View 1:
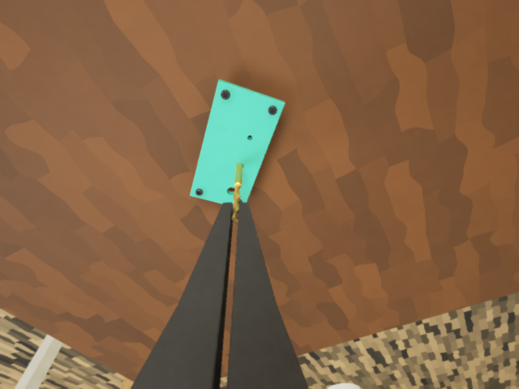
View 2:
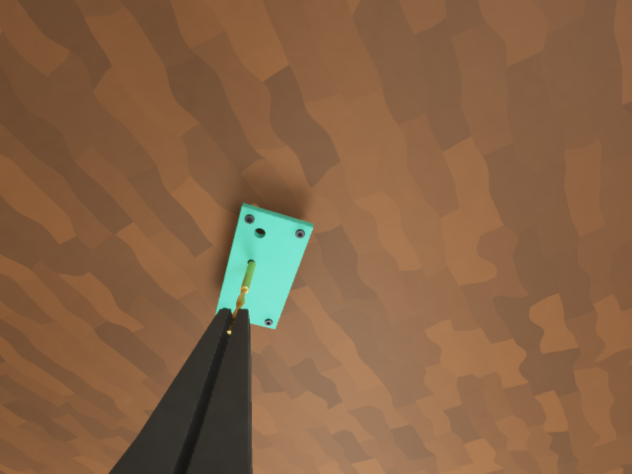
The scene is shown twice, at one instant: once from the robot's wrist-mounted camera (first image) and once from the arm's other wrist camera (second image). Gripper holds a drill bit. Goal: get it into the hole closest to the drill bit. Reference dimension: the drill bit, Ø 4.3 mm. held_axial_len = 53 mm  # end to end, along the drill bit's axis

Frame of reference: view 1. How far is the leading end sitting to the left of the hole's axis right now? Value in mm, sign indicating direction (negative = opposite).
0
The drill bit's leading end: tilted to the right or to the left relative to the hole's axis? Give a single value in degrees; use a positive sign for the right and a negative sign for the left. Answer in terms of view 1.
0
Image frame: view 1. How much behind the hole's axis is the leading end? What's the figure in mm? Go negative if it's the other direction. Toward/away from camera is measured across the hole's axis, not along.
-1
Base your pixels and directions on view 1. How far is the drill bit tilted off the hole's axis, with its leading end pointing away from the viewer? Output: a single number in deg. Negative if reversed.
-1
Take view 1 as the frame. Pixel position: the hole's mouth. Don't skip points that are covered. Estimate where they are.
(240, 166)
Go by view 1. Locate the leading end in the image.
(239, 165)
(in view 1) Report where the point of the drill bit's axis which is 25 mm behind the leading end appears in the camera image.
(237, 187)
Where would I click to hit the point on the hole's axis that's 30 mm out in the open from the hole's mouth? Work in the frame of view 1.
(238, 192)
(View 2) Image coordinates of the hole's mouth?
(251, 262)
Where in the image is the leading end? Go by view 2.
(252, 263)
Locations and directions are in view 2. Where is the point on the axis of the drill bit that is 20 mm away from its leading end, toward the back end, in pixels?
(245, 285)
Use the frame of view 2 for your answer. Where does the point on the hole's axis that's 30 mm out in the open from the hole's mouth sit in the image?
(240, 297)
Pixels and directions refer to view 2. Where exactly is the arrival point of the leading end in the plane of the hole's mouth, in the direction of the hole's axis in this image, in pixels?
(252, 263)
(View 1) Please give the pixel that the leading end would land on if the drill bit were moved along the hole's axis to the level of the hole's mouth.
(239, 165)
